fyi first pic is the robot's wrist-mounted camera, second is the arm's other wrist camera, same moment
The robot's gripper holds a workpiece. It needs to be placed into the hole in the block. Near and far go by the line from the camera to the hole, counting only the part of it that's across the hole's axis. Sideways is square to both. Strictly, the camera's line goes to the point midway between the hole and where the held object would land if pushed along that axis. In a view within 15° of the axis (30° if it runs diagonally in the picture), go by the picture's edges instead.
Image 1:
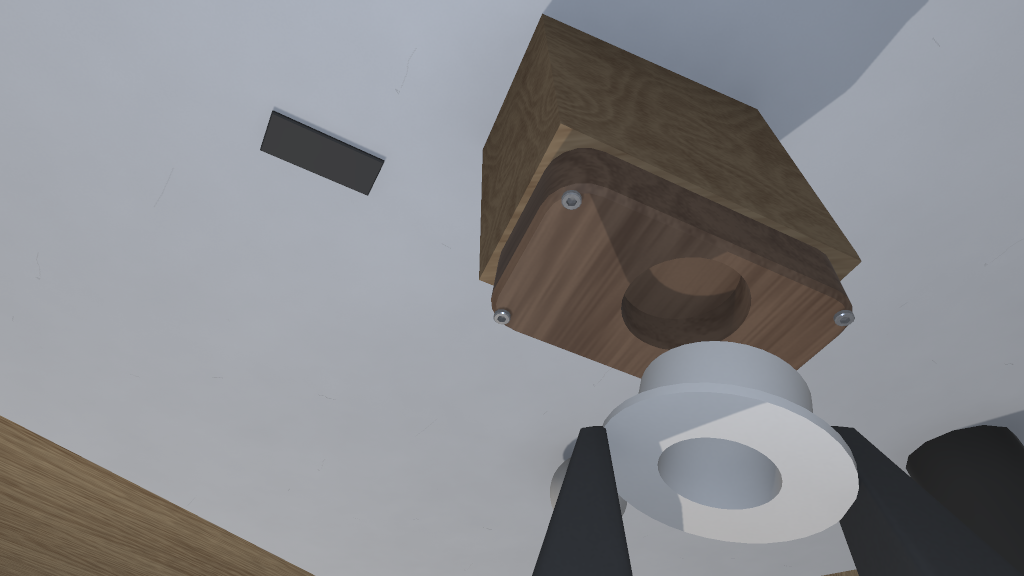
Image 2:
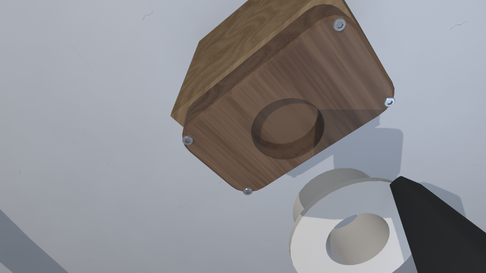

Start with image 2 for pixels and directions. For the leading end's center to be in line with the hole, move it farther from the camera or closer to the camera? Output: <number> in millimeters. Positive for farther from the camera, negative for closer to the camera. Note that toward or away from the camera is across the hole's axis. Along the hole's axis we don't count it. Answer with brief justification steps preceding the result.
Image 2: leading end at (336, 206), hole at (287, 130)
Image 1: leading end at (721, 400), hole at (684, 307)
Let g be the gap along the axis, d the offset away from image 2's camera, and s the offset to the right in image 2
s ≈ 8.9 mm
In image 2 it looks 31.8 mm out along the axis: 0.57 g + 0.82 d - 0.04 s = 31.8
In image 1 it looks 19.7 mm out along the axis: 0.68 g - 0.36 d - 0.64 s = 19.7
Solving: g = 42.5 mm, d = 9.7 mm
Answer: -9.7
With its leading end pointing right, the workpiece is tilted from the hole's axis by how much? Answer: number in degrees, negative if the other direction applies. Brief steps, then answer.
Leading end at (336, 206)
10 mm back along its center line: (347, 224)
If it were straight, that would be at (344, 228)
The difference has a component of 4.3 px right
At about 2.99 px/mm, that's 4.3 / 2.99 = 1.4 mm
Its rear end leans asin(1.4 / 10) = 8° that way, so its leading end points left
Answer: -8
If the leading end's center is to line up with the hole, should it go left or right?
Left
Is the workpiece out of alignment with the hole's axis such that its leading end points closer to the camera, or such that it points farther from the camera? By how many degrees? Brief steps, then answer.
If it were straight, the workpiece would be seen about 50° from end-on
It's seen about 43° from end-on
Its rear end leans 50 - 43 = 7° closer to the camera, so its leading end points farther from the camera
Answer: 7 degrees farther
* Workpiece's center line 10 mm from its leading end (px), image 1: (719, 439)
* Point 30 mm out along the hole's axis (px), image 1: (700, 393)
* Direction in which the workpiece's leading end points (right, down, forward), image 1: [0.30, -0.62, 0.72]
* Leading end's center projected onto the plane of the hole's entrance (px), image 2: (311, 140)
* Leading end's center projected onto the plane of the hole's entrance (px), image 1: (694, 269)
